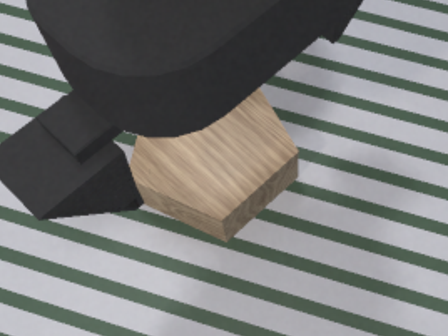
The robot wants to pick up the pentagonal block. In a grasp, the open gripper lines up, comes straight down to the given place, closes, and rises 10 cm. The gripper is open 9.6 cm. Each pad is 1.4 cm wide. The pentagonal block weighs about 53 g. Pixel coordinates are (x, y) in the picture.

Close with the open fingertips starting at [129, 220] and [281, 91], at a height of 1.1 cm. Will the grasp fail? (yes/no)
no
